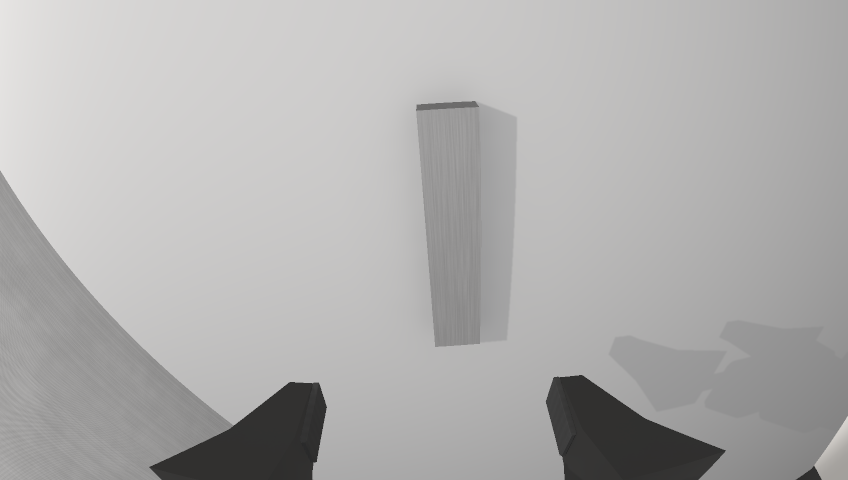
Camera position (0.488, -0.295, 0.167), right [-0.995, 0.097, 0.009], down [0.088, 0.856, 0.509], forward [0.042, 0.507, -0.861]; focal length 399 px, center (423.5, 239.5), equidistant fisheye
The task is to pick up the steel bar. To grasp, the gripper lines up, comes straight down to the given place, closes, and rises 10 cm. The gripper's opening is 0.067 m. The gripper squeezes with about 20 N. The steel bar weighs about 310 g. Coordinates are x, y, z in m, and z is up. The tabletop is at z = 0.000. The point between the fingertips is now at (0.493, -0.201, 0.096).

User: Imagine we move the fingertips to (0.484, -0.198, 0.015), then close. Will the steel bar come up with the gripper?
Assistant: No.
